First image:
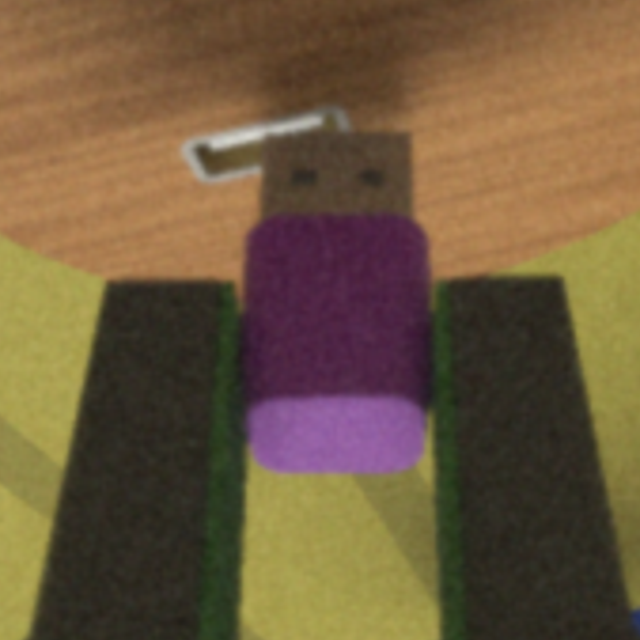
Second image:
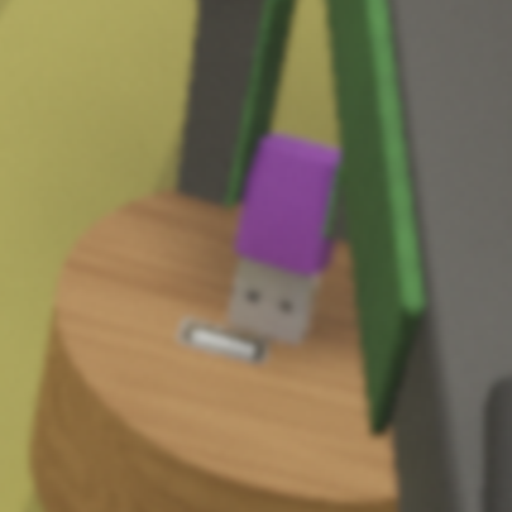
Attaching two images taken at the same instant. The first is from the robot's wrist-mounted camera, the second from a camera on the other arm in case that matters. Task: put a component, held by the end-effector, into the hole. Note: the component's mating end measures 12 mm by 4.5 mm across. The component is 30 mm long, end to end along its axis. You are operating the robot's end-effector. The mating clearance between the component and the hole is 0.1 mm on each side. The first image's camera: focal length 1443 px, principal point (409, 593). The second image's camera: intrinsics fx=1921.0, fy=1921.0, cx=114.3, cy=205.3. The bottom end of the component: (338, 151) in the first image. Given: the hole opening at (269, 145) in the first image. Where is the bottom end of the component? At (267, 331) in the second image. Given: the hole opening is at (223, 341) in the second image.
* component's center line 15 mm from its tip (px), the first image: (337, 285)
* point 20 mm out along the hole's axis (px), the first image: (295, 361)
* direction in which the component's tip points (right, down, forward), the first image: [-0.02, -0.84, 0.54]
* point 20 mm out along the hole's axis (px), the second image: (249, 238)
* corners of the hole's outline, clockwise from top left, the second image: (188, 321), (265, 343), (259, 362), (182, 340)
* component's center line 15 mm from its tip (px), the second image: (285, 240)
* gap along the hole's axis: 3.1 mm
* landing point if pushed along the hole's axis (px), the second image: (263, 346)
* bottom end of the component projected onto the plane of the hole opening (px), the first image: (334, 119)
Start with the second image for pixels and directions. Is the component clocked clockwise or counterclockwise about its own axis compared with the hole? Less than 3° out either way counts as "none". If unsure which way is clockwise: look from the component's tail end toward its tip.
clockwise
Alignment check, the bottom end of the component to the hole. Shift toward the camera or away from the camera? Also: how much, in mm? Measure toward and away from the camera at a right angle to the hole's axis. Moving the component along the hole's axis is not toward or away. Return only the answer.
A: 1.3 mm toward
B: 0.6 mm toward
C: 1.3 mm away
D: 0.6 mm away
A
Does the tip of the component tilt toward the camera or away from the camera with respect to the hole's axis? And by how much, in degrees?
16° toward
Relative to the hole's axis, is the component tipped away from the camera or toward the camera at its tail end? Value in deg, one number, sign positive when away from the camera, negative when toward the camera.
16
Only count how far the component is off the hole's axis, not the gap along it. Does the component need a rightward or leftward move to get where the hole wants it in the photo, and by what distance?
Leftward, 6.0 mm
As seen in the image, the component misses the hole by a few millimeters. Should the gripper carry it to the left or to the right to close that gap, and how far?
To the left, 6.0 mm
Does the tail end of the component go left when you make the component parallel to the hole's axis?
no
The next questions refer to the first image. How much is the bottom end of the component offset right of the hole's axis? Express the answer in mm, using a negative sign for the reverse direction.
5.6
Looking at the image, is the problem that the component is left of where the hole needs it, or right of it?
It's right of it.
